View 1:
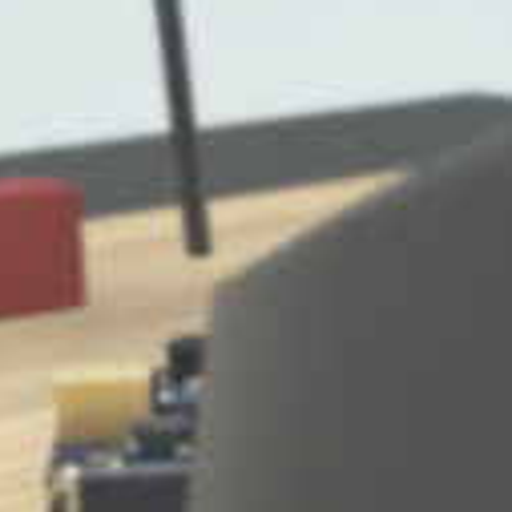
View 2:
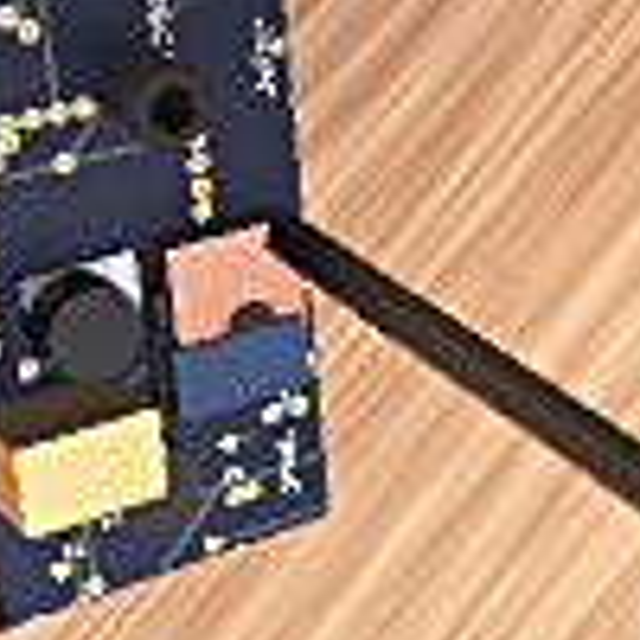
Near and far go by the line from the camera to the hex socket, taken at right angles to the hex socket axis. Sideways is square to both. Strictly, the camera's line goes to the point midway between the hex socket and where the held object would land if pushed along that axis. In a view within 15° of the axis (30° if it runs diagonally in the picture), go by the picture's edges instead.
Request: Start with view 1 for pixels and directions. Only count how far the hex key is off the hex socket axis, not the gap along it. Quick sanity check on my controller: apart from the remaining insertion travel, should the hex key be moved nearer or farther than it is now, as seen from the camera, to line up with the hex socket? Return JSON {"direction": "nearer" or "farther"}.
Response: {"direction": "farther"}
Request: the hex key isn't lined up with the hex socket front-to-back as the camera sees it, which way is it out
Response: forward, toward the camera
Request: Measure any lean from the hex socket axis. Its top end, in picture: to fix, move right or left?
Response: right
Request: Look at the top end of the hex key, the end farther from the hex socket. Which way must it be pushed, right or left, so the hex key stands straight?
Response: Right
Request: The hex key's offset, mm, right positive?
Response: 1.6 mm
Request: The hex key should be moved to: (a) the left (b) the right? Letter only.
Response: a
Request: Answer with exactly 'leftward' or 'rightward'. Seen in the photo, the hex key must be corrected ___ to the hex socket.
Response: leftward
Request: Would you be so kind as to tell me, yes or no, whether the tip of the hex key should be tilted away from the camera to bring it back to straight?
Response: Yes
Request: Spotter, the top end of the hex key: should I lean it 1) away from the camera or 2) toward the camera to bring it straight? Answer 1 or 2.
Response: 2
